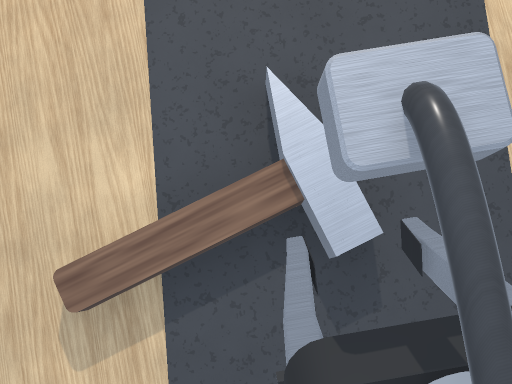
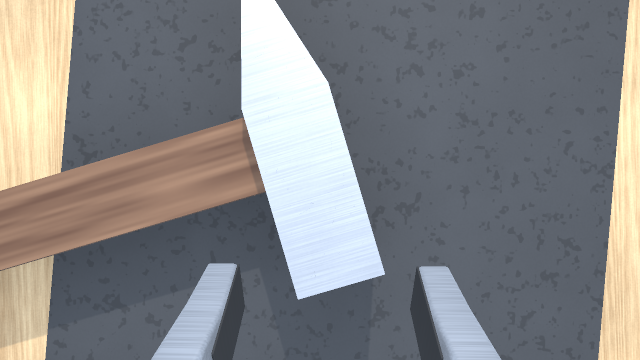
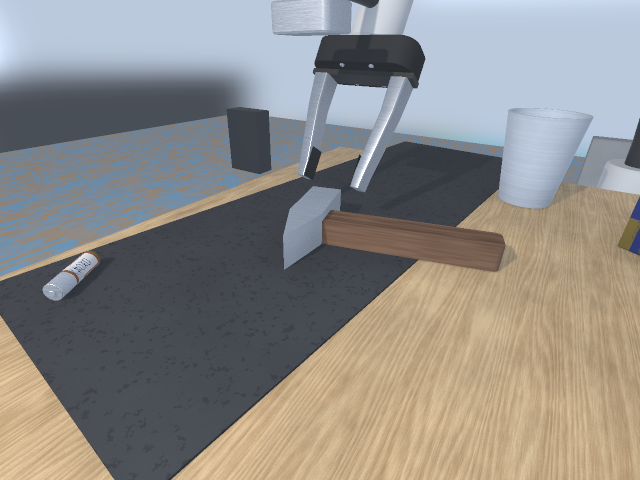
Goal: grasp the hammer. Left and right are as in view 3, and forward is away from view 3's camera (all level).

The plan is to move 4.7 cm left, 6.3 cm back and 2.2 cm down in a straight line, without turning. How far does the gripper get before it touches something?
About 3.9 cm
